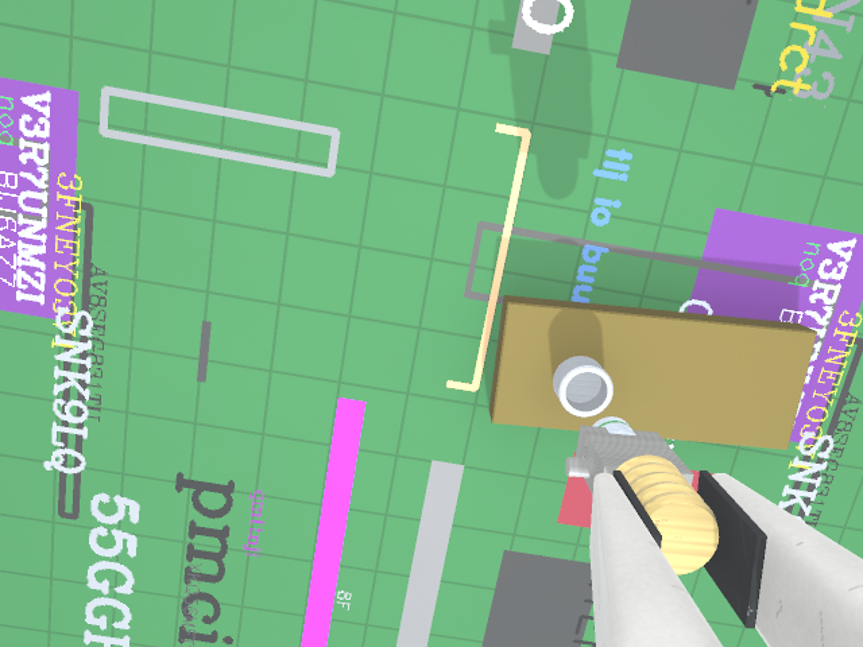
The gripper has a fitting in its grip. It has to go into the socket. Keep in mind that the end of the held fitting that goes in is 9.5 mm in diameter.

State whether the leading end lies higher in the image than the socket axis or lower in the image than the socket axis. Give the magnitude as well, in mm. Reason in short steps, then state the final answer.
Leading end at (608, 434), socket at (586, 392)
Gap along the axis ≈ 14.4 mm
Pushed straight in, it lands at (591, 409)
Its miss has a component of 17.7 px toward the bottom of the picture
Scale that way ≈ 3.97 px/mm
Offset = 17.7 / 3.97 = 4.5 mm
=> Lower, 4.5 mm
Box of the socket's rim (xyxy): [565, 372, 607, 411]
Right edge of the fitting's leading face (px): (626, 434)
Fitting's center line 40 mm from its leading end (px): (677, 537)
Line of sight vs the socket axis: 24 deg
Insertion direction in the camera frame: [0.00, -0.24, 0.97]
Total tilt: 1 deg
